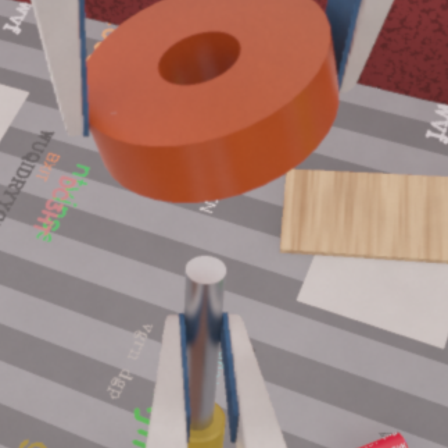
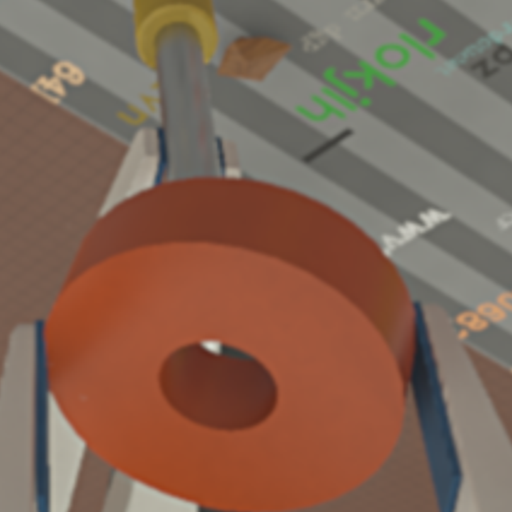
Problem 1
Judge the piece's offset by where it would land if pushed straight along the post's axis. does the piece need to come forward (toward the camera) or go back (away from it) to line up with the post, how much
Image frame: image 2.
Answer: back, 5.9 mm
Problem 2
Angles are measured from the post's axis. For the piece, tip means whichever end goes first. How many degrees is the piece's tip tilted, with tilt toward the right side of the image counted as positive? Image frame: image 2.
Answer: 16°
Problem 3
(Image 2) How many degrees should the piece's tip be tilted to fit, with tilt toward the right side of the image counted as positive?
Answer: -16°
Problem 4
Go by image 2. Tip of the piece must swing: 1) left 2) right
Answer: 1
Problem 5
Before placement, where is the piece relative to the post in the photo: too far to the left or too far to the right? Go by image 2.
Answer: It's too far to the right.
